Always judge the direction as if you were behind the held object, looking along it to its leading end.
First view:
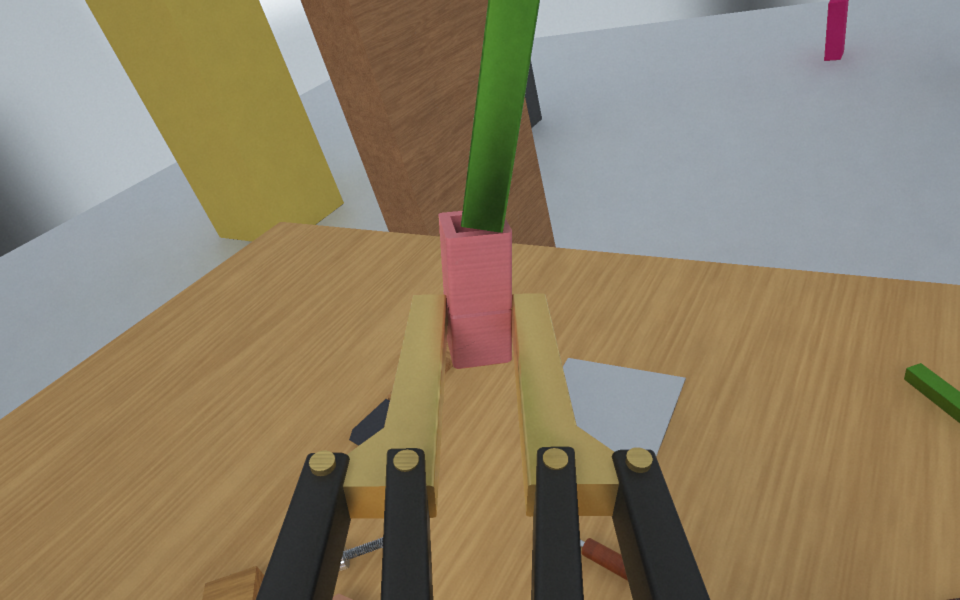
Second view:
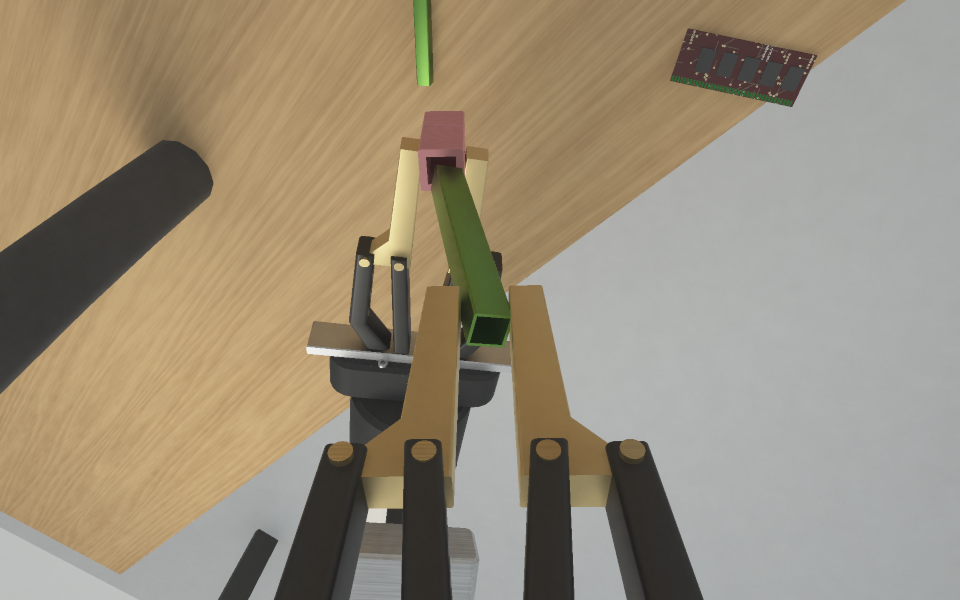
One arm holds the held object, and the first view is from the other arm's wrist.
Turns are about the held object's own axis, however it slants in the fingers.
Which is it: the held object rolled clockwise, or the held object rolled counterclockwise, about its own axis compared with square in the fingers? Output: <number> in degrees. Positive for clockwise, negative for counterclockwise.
14
